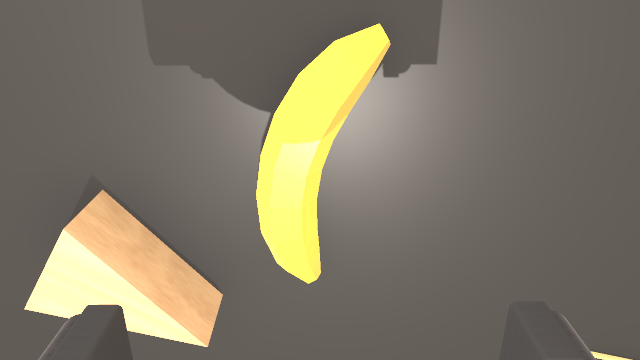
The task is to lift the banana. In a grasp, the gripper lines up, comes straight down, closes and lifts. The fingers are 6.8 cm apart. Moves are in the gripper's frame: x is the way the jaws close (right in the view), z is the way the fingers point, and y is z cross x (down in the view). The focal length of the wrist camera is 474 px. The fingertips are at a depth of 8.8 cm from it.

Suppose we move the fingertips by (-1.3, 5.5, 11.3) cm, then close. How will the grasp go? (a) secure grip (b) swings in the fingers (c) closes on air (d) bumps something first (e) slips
c
